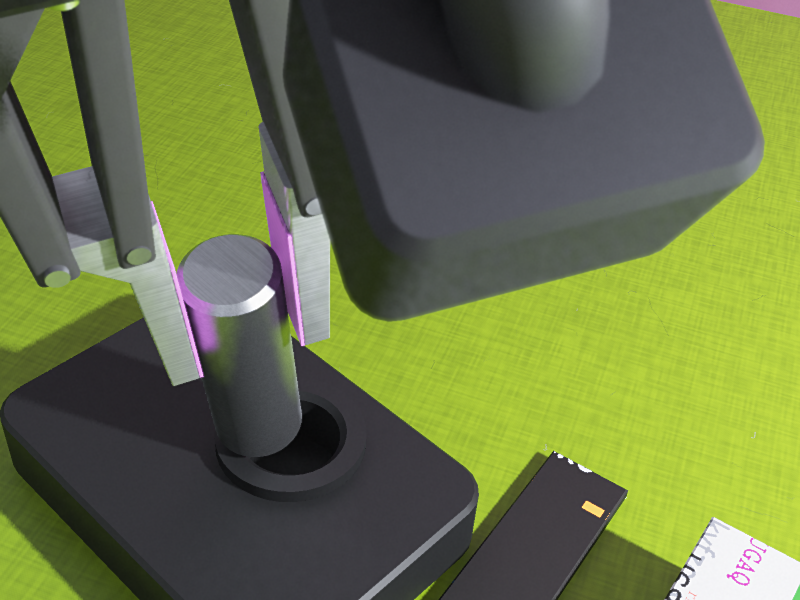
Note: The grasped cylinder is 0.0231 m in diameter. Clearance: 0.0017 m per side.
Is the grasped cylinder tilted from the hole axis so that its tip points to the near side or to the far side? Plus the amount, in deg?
11 degrees to the far side
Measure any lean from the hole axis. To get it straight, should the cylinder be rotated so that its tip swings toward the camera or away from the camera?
Toward the camera
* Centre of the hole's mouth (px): [290, 431]
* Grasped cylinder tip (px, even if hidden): [259, 421]
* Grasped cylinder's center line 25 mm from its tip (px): [248, 370]
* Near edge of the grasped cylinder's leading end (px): [260, 454]
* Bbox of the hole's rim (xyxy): [241, 395, 339, 469]
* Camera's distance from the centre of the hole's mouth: 29.2 cm
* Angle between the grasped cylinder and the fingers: 0 degrees
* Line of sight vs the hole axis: 41 degrees
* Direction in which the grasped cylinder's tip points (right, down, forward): [0.00, 0.60, 0.80]
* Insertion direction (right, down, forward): [-0.06, 0.74, 0.67]
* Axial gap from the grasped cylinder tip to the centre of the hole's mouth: 0.36 cm
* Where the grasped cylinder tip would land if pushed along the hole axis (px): [259, 430]
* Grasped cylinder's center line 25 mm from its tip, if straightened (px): [255, 355]
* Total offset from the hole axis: 0.84 cm
